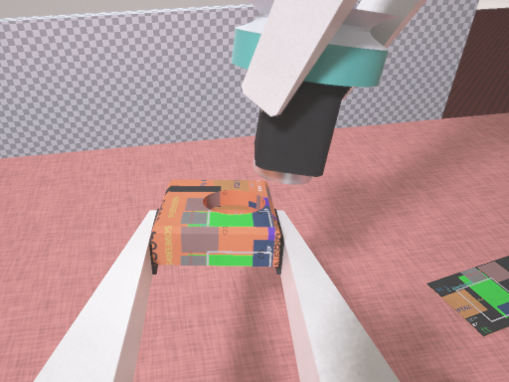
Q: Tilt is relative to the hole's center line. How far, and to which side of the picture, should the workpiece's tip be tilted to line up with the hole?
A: 7.0° to the right
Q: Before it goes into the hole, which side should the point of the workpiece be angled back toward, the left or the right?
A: It should be angled back toward the right.
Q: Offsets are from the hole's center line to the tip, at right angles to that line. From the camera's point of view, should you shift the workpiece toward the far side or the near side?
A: The near side
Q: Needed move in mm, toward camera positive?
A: 5.8 mm
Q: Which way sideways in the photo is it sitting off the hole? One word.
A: right
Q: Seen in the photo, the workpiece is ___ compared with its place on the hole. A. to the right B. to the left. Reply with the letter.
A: A
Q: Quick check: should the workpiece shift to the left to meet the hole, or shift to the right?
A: It should shift to the left.
